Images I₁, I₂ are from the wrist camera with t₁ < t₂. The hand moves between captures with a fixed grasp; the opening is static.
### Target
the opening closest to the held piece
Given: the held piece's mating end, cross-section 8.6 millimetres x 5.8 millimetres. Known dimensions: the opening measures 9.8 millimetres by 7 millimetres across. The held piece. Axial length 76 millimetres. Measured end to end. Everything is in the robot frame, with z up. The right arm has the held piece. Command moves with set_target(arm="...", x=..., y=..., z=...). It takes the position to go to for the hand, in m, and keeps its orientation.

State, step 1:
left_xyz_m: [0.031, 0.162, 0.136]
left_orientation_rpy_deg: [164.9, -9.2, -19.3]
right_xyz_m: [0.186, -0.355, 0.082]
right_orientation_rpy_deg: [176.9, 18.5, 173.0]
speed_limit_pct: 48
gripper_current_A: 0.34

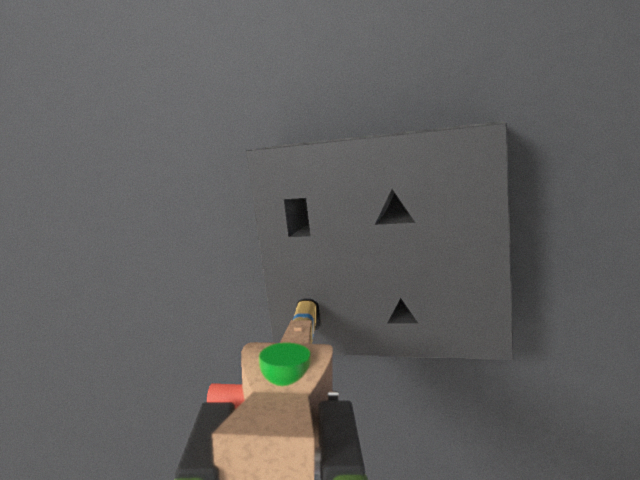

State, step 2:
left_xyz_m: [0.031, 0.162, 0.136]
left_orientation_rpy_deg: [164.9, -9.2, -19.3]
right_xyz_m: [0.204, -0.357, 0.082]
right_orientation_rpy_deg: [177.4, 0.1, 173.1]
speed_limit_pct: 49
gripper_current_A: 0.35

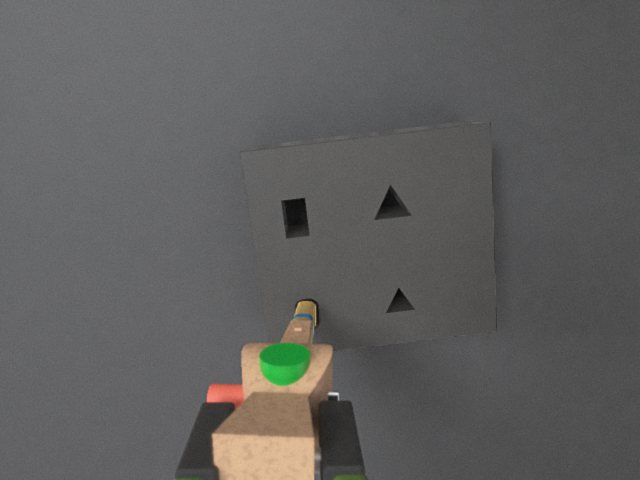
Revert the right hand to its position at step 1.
set_target(arm="right", x=0.186, y=-0.355, z=0.082)
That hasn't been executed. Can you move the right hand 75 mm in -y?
set_target(arm="right", x=0.204, y=-0.432, z=0.082)
